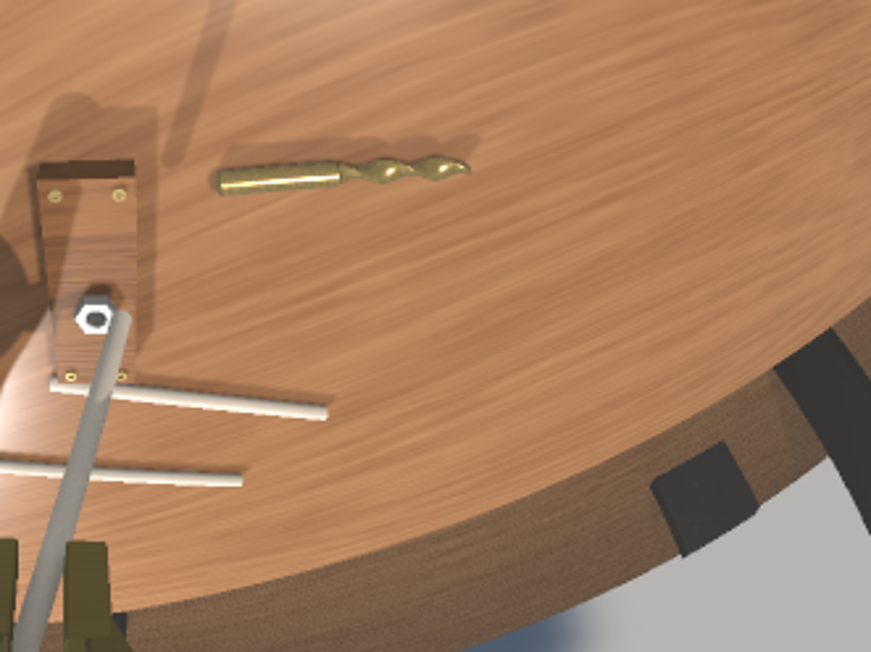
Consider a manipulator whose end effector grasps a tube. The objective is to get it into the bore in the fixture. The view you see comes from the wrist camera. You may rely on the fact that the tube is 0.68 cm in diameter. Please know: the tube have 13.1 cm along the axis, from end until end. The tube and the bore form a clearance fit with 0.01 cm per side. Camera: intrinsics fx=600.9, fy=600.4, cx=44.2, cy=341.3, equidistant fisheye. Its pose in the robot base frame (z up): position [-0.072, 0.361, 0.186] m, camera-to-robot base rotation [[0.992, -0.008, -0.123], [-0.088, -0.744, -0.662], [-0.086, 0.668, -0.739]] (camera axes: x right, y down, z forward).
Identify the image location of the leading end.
(121, 317)

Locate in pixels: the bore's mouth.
(96, 319)

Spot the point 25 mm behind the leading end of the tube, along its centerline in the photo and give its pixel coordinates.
(106, 371)

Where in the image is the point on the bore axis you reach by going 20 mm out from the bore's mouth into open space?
(94, 357)

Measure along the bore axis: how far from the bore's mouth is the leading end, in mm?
13.1 mm

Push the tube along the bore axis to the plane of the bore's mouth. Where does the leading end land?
(121, 293)

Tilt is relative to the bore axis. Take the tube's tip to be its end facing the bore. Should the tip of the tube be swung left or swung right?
It should be swung left.

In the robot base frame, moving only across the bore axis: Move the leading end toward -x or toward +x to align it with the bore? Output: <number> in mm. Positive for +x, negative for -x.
-9.1

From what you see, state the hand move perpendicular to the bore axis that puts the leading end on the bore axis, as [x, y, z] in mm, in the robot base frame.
[-9.1, -11.7, 0.0]

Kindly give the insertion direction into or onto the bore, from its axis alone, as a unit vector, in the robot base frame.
[0.00, 0.00, -1.00]

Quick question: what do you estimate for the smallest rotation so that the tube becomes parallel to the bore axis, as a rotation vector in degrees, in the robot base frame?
[-2, 11, 0]

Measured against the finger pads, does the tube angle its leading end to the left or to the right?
right

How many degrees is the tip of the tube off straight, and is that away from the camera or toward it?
2°, toward the camera

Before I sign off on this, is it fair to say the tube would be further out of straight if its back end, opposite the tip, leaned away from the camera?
Yes

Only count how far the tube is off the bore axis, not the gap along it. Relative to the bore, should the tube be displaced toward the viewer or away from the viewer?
Away from the viewer

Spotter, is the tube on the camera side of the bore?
Yes
